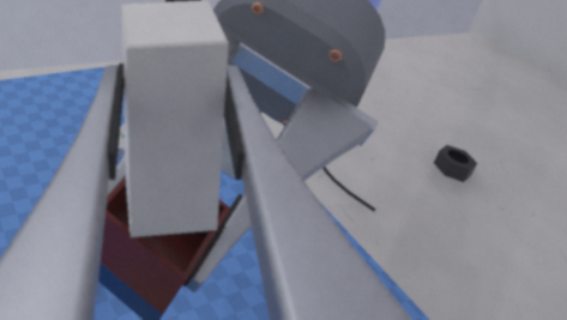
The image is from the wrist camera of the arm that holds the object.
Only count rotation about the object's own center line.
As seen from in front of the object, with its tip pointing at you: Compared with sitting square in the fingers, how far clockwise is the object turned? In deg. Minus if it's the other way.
6
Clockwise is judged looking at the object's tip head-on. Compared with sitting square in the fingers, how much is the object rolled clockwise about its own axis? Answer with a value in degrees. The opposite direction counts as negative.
6
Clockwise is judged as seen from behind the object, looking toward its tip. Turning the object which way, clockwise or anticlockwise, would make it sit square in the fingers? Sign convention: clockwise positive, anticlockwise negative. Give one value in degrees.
6
